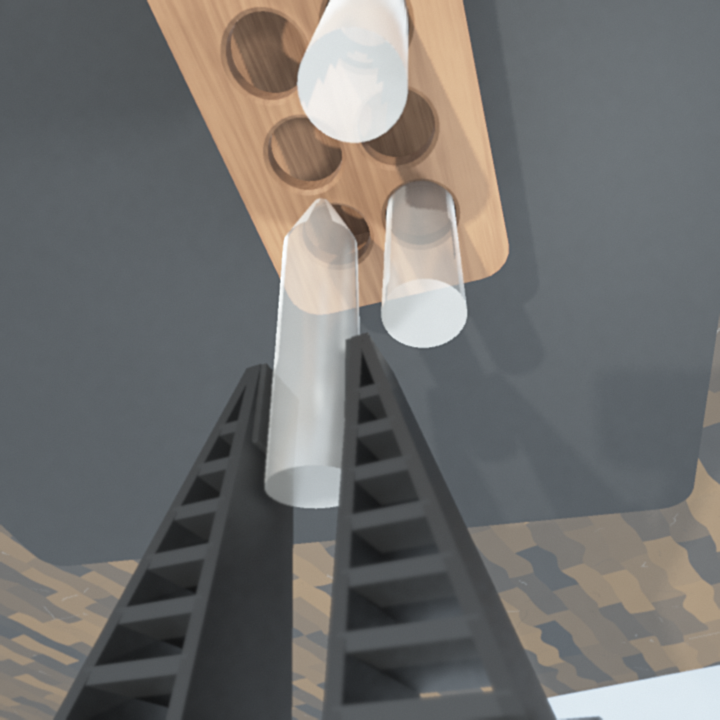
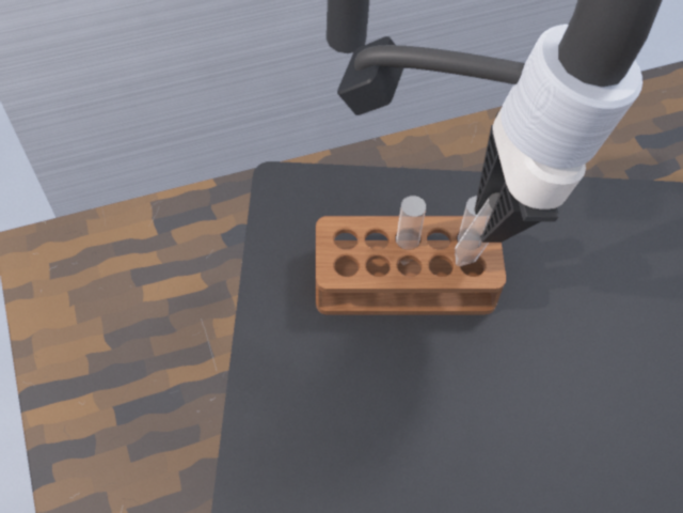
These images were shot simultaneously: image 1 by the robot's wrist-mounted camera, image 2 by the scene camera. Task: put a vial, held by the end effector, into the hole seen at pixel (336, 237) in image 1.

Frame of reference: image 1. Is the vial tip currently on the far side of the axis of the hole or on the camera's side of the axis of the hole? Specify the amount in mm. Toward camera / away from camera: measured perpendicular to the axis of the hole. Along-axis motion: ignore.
10.3 mm to the camera's side
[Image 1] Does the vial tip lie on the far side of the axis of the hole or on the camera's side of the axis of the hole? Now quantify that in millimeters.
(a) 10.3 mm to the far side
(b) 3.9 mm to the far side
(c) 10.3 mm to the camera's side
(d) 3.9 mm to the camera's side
c
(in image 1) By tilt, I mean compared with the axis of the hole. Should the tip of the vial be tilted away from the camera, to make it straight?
Yes
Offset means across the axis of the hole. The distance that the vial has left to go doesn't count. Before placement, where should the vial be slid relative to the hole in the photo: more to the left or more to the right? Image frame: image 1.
It should be slid more to the right.
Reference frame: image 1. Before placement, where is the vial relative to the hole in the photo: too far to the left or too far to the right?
It's too far to the left.
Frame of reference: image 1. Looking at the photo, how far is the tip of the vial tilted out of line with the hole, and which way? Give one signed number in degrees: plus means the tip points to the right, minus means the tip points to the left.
-7°
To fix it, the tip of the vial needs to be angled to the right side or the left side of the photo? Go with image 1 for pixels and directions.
It needs to be angled to the right side.
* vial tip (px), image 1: [321, 205]
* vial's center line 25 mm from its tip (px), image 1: [320, 268]
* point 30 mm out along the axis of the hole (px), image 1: [325, 296]
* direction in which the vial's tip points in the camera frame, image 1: [-0.03, -0.79, 0.61]
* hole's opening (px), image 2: [472, 265]
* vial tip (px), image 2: [458, 263]
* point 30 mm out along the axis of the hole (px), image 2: [478, 245]
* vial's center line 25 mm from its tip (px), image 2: [470, 247]
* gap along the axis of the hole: 2.1 mm
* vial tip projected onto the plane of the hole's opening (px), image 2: [458, 265]
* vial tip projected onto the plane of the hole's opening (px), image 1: [322, 202]
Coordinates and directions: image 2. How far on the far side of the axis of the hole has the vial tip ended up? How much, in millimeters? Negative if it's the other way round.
-3.8
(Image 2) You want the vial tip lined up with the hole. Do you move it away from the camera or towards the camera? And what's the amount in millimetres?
3.8 mm away
